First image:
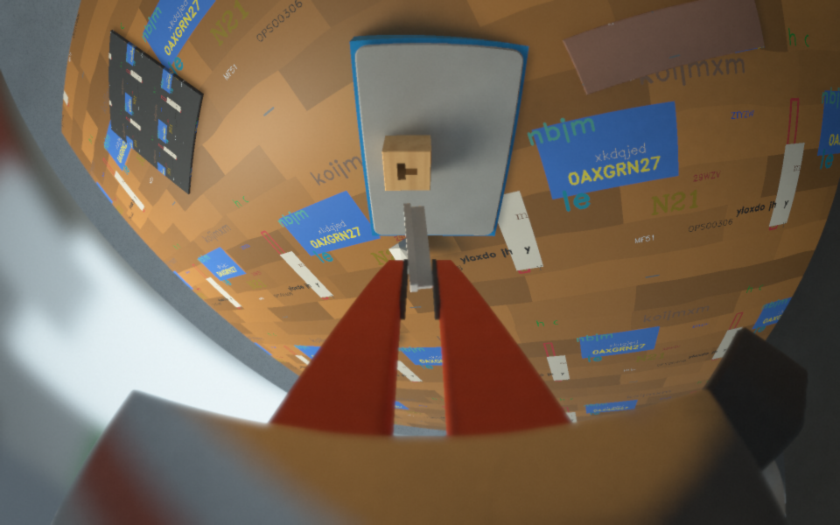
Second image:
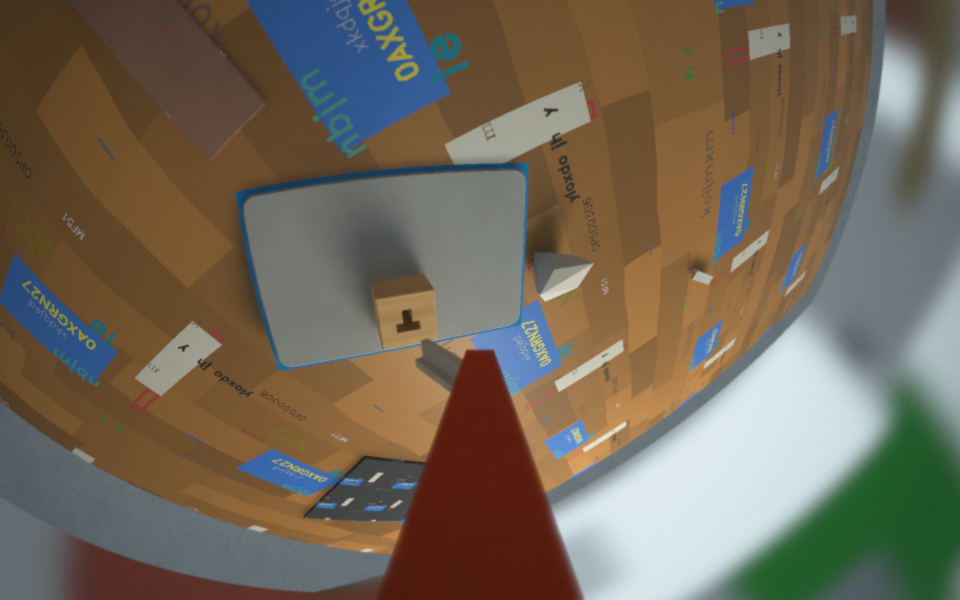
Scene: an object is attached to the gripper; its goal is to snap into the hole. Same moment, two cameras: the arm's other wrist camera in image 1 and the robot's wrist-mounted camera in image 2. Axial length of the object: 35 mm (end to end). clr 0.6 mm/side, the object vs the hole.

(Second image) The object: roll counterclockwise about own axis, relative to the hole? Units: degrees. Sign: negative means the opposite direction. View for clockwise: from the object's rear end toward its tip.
0

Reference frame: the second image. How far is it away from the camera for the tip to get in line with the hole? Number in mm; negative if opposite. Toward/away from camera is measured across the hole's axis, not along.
3.4

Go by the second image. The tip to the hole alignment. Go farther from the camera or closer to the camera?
Farther

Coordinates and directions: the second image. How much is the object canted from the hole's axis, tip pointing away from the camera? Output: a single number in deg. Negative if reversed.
0

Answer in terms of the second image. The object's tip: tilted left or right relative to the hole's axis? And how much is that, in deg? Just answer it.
19° left

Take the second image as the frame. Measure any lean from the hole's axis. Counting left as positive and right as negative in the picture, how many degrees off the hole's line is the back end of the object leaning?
-19°
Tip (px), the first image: (413, 208)
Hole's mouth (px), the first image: (407, 171)
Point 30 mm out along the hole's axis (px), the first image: (404, 210)
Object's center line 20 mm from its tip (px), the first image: (418, 251)
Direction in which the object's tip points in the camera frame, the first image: [-0.09, -0.92, 0.39]
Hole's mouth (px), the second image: (407, 320)
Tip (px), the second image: (425, 350)
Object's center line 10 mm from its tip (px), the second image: (443, 362)
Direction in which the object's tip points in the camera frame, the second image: [-0.65, -0.25, 0.72]
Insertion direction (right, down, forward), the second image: [-0.37, -0.41, 0.84]
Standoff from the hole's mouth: 28.2 mm
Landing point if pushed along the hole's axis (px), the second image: (407, 312)
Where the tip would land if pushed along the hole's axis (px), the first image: (414, 172)

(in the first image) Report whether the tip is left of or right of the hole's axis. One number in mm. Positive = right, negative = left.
3.7
